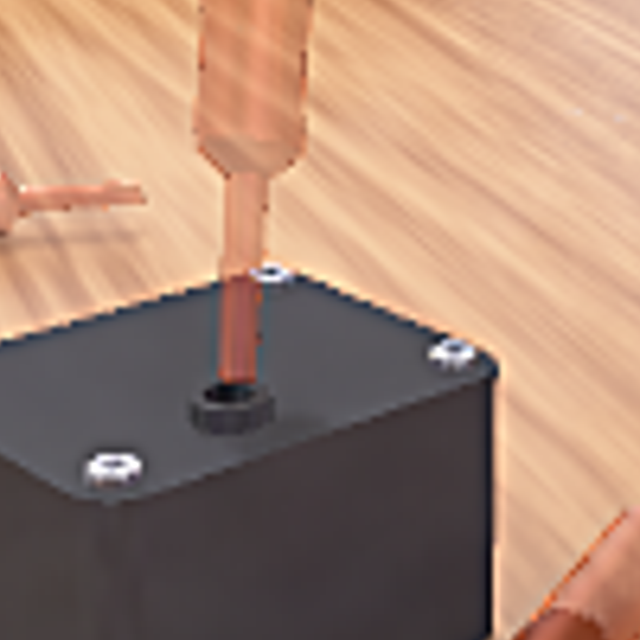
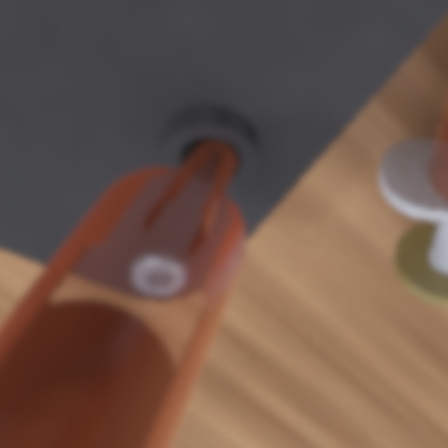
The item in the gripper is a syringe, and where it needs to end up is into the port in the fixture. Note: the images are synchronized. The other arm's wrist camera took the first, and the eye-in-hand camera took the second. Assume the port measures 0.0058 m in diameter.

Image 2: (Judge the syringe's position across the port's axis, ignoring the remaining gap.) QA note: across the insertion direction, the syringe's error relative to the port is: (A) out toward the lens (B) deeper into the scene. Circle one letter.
A

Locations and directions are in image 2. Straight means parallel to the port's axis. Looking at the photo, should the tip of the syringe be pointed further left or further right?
It should be pointed further left.

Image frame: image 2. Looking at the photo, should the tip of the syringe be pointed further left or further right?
It should be pointed further left.

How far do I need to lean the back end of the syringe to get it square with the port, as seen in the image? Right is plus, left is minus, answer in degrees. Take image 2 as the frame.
7°

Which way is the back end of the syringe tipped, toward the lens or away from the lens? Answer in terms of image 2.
Toward the lens

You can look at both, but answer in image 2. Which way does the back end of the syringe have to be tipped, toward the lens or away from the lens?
Away from the lens
